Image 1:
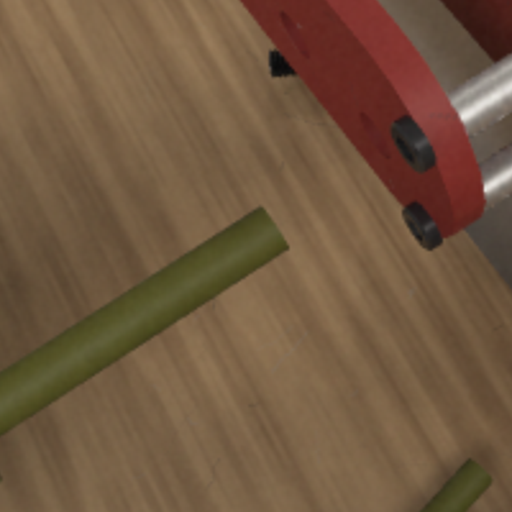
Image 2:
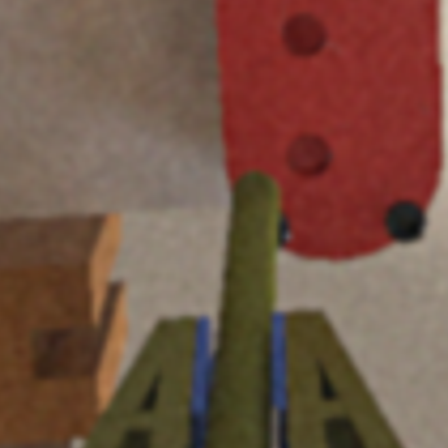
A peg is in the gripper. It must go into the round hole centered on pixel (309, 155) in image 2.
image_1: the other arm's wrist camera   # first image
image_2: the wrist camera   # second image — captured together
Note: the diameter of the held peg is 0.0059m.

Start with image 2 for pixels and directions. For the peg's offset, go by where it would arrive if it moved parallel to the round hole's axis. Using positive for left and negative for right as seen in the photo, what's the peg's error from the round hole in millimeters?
+7.1 mm

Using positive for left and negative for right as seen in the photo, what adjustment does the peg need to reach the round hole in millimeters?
-7.1 mm
